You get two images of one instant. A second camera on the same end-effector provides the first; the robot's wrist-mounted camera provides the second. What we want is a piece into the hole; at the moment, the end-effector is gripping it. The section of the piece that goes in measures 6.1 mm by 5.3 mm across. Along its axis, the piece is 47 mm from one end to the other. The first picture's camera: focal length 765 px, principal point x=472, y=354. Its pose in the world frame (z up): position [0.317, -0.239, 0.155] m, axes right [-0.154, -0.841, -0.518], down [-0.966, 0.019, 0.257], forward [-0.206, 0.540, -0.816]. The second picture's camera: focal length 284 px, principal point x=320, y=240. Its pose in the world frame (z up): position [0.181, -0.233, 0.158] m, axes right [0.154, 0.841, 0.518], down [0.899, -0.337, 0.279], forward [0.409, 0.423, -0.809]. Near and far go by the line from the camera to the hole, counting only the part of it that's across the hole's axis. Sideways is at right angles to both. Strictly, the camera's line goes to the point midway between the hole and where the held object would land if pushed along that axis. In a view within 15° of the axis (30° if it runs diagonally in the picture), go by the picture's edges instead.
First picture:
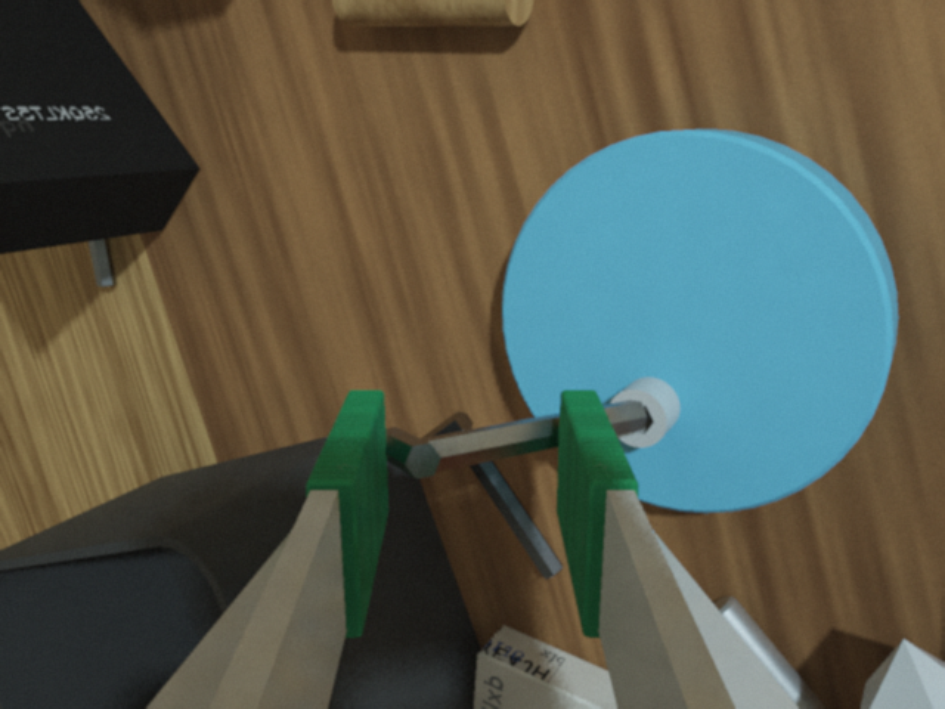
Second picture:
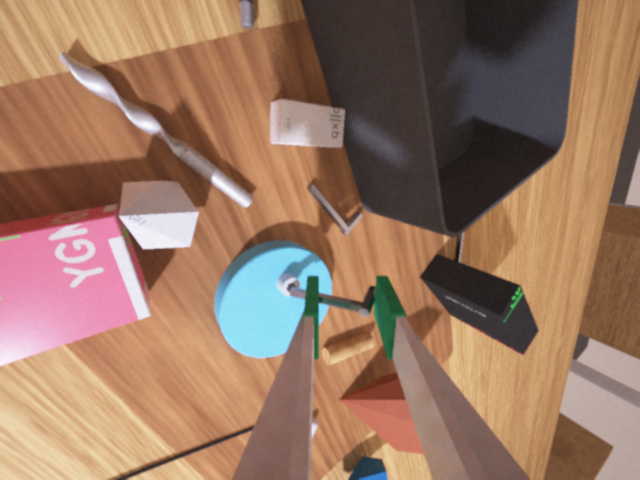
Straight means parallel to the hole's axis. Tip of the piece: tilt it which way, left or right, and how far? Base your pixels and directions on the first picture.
34.6° to the left
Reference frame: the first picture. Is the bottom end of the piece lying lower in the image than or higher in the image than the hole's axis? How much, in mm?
higher, 1.7 mm
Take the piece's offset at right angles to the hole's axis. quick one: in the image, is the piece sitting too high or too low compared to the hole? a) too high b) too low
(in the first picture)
a
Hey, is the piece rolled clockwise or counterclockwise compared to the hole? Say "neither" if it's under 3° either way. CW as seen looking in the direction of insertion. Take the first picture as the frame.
counterclockwise
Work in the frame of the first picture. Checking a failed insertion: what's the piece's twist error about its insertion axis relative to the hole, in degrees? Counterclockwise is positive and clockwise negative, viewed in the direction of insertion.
13.0°
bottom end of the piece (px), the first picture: x=638, y=414
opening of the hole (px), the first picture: x=636, y=418
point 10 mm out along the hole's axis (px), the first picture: x=617, y=436
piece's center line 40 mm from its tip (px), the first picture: x=438, y=453
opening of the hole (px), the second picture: x=291, y=287
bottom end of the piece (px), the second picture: x=291, y=291
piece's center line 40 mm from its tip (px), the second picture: x=358, y=306
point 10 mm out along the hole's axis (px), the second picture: x=299, y=294
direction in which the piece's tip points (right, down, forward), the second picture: [-0.91, -0.13, 0.39]
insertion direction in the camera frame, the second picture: [-0.52, -0.28, 0.81]
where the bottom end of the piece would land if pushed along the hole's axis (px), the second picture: x=290, y=290
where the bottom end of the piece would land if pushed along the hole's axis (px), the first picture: x=641, y=411
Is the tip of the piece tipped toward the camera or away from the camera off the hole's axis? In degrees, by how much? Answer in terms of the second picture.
toward, 22.3°
